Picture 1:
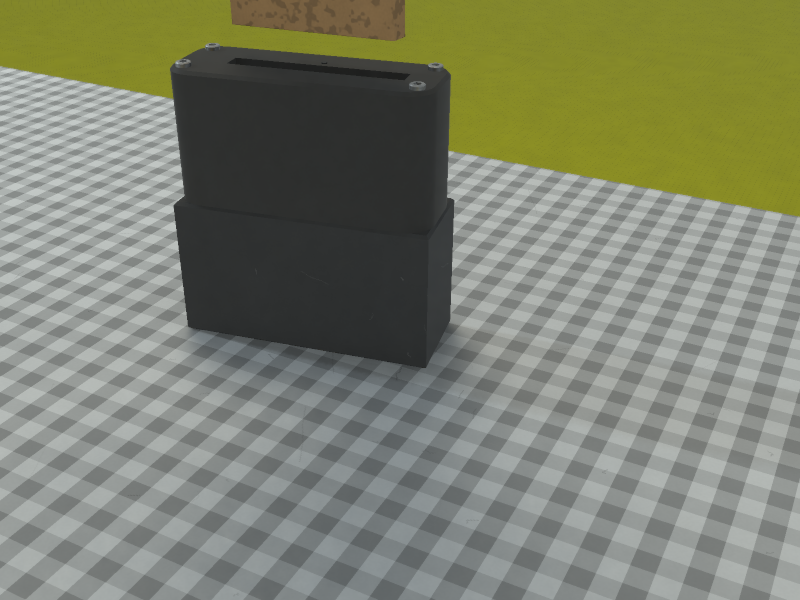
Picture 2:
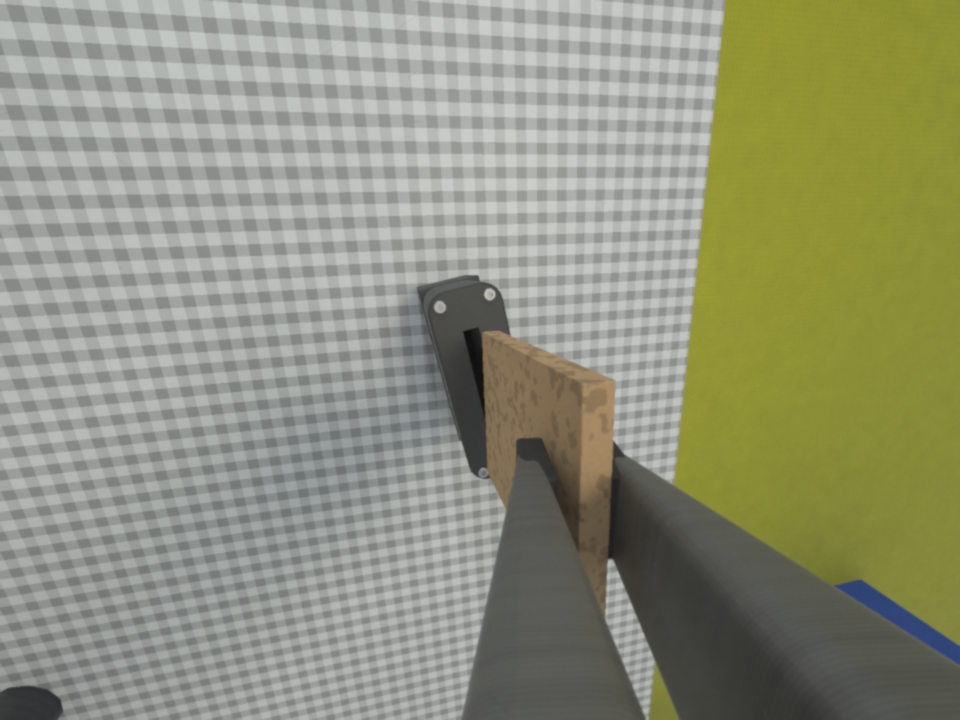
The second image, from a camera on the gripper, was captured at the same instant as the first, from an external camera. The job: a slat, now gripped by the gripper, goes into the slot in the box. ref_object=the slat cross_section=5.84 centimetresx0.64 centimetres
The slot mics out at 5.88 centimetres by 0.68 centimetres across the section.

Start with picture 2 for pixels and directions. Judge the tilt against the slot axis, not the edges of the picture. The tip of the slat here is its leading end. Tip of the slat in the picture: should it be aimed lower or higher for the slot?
higher

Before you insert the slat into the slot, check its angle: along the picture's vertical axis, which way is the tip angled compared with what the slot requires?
Down

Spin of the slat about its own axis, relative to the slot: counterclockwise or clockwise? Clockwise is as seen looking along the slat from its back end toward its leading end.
clockwise

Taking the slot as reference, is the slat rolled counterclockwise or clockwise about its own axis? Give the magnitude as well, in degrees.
11° clockwise

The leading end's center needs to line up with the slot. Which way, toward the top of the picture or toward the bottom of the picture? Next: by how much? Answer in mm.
0 mm

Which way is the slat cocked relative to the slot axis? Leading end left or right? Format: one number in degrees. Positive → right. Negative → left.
-2

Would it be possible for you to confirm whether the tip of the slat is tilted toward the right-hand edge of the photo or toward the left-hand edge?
It is tilted toward the left-hand edge.

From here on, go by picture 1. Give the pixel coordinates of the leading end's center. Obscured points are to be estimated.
(315, 30)

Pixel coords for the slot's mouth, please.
(317, 68)

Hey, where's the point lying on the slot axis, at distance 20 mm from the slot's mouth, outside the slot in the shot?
(314, 3)

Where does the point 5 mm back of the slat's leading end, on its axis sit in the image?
(314, 13)

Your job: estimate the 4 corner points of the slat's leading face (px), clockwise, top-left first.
(232, 24), (244, 20), (405, 37), (394, 41)

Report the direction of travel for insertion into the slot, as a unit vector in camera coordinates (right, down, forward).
[0.00, 0.87, 0.49]

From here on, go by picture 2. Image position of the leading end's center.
(492, 404)

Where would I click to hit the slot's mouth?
(486, 394)

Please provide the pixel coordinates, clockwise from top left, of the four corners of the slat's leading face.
(481, 331), (498, 330), (502, 470), (487, 472)

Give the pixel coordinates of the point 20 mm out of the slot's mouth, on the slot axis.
(497, 412)

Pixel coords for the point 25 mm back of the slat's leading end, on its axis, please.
(512, 428)

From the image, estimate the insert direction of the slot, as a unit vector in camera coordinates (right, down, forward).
[-0.19, -0.24, 0.95]

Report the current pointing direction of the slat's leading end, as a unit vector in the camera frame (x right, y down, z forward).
[-0.22, -0.20, 0.95]

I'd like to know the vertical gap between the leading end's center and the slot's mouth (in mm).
12

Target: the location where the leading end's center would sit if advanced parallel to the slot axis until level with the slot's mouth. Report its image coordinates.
(486, 394)

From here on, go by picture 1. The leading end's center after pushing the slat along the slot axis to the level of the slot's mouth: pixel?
(317, 68)
